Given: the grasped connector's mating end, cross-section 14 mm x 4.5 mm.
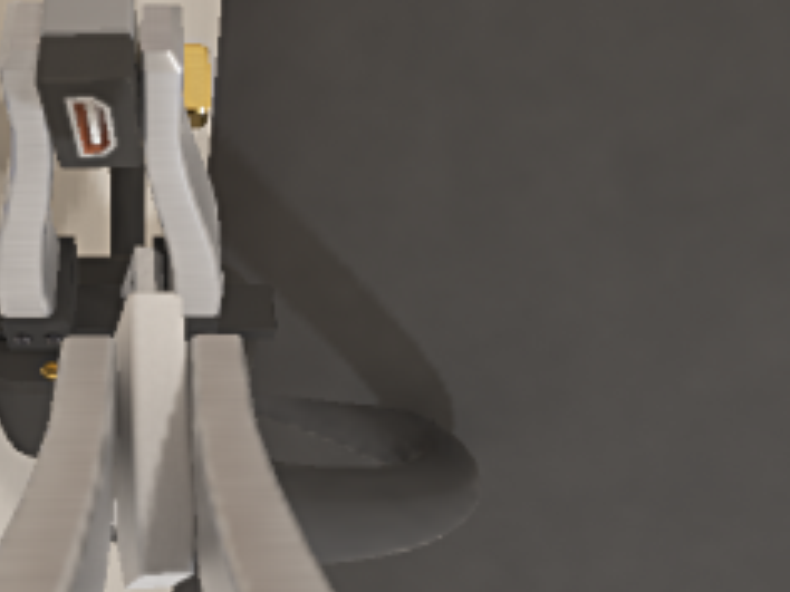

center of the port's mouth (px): [92, 128]
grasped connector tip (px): [142, 267]
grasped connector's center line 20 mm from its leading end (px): [148, 388]
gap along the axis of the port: 26 mm
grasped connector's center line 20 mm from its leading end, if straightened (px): [142, 388]
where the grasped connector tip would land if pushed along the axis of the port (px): [143, 139]
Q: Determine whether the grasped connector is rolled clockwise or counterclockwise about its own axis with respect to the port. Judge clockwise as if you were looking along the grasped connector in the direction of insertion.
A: clockwise
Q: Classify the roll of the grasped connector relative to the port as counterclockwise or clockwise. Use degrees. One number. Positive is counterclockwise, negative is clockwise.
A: -13
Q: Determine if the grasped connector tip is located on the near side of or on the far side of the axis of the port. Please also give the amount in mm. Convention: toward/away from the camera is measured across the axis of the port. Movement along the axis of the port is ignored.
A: 3 mm to the far side
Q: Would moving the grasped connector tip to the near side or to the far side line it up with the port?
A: near side
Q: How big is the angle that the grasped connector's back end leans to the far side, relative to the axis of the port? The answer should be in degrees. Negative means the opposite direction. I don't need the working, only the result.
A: 0
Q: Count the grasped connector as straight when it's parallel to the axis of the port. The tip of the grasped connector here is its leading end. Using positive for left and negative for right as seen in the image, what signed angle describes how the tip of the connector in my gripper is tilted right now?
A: 3°
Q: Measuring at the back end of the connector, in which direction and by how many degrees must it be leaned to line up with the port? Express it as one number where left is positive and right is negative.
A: +3°
